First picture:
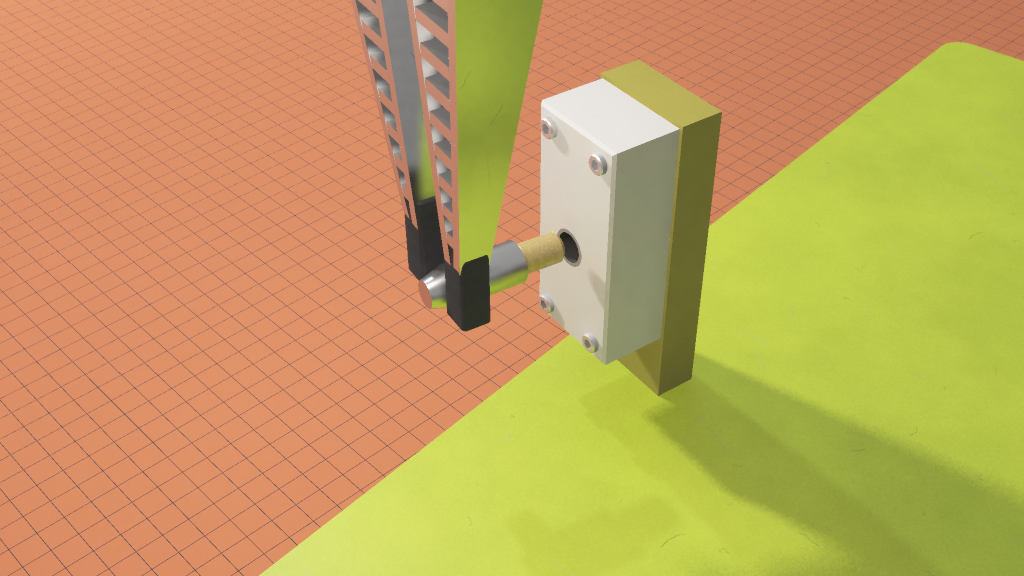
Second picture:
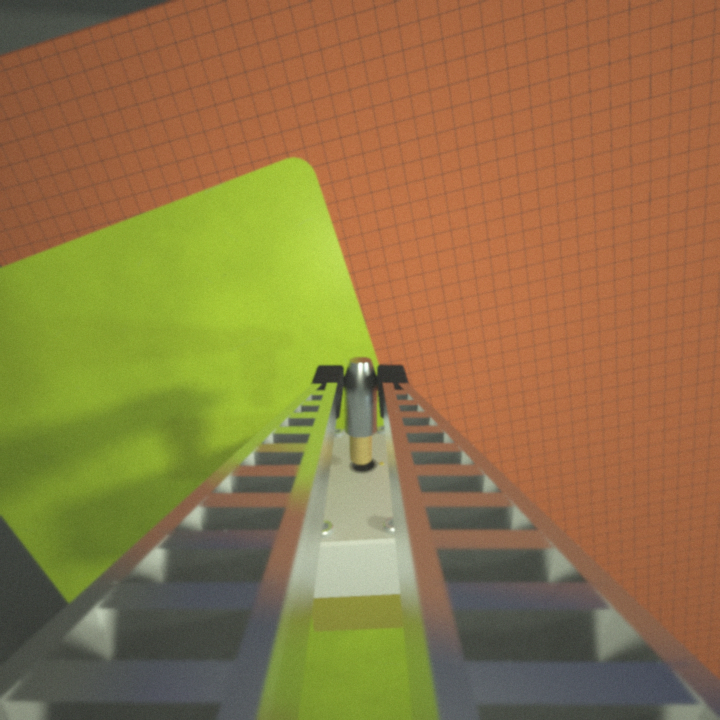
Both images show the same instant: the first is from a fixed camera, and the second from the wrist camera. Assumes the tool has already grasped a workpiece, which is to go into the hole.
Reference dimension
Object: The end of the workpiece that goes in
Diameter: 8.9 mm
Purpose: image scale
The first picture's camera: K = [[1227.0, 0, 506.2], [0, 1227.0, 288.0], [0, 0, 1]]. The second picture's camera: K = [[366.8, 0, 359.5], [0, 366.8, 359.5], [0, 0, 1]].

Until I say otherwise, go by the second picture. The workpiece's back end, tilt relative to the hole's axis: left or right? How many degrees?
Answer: 4 deg right
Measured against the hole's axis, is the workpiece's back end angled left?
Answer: no
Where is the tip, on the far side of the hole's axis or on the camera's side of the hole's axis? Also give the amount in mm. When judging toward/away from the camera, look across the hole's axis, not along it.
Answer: 3 mm to the camera's side
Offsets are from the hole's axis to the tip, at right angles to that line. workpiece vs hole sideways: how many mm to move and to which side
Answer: 1 mm, right
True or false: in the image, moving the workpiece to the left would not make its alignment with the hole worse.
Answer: False
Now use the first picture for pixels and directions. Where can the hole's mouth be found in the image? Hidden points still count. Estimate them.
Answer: [569, 247]
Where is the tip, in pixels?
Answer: [559, 245]
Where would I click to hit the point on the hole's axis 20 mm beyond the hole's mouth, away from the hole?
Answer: [510, 272]
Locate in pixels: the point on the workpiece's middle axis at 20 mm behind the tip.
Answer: [497, 268]
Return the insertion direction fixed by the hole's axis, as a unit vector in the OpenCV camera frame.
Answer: [0.83, -0.36, 0.43]
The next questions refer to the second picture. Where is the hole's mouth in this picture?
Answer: [363, 465]
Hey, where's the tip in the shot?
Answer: [360, 460]
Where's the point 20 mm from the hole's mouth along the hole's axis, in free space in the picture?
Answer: [359, 421]
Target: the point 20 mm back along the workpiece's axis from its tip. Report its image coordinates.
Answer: [360, 415]
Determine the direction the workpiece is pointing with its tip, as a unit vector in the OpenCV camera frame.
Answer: [0.00, 0.95, 0.31]
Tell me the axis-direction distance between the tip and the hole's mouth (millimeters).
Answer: 4
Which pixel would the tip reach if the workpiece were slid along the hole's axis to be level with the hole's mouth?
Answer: [361, 469]
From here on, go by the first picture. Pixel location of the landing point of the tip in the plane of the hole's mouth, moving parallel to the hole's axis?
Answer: [570, 240]
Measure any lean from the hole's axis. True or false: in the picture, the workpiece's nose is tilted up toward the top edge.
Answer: False
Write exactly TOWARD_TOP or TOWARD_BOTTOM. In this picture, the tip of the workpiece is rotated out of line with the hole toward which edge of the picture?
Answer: TOWARD_BOTTOM
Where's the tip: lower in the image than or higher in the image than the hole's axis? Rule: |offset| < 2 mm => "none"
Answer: none
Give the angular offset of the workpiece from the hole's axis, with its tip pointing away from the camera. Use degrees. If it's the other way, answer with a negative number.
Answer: -3
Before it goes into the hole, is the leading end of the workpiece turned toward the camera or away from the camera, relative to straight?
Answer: toward
